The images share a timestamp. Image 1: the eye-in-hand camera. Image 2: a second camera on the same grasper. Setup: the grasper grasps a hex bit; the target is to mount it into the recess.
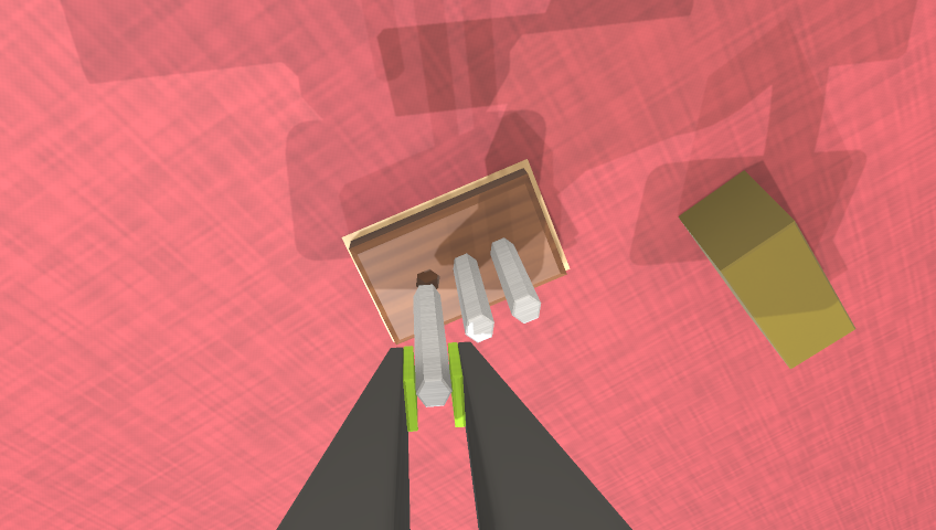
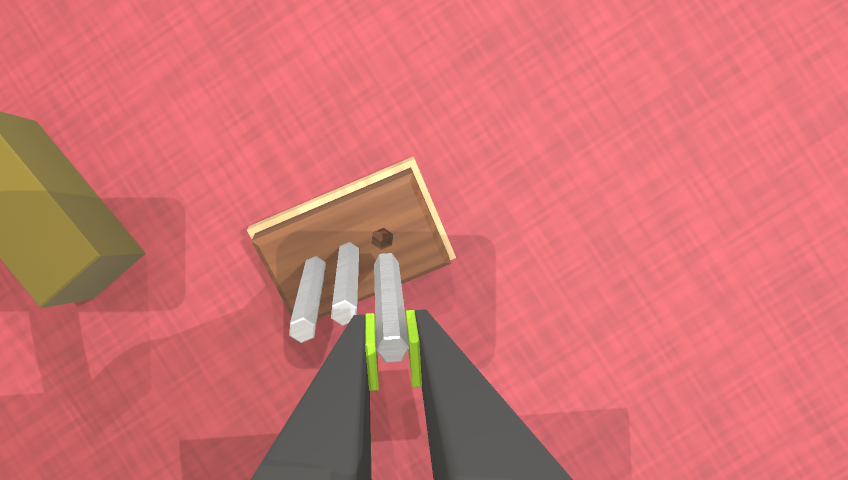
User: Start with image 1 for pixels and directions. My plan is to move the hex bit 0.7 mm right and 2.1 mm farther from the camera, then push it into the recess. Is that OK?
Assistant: No. Roll the hex bit 19° counterclockwise, as seen from its rear end. Then make that move, and push it straight in.
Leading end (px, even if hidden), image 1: (426, 295)
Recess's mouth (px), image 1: (427, 281)
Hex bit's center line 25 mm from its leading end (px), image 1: (429, 332)
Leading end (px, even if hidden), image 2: (386, 262)
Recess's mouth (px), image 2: (382, 238)
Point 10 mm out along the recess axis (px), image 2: (383, 249)
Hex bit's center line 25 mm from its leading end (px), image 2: (388, 295)
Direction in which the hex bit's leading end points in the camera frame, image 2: [-0.08, -0.32, 0.94]
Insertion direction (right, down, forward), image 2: [-0.08, -0.32, 0.94]
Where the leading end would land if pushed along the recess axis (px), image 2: (384, 244)
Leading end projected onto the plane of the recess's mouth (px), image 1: (425, 274)
